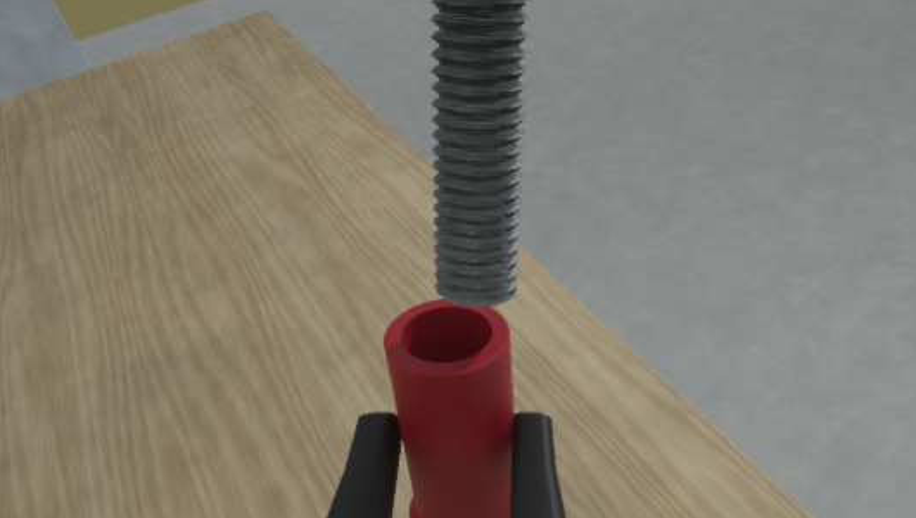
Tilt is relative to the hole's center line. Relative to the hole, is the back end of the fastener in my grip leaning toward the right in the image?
Yes
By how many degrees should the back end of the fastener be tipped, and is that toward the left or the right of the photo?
6°, toward the left.
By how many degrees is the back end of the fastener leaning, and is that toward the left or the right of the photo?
6°, toward the right.
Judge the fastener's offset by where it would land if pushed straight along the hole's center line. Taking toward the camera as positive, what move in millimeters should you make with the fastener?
1.1 mm
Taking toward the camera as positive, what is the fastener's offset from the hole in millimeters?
-1.1 mm
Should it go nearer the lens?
Yes
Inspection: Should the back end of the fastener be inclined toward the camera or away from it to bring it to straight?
The back end should be inclined 10° toward the camera.
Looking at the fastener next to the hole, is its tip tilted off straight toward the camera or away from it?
Its tip is tilted off toward the camera.
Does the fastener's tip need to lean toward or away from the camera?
It needs to lean away from the camera.
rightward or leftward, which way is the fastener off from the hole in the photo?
rightward
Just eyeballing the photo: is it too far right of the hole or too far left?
It's too far right.
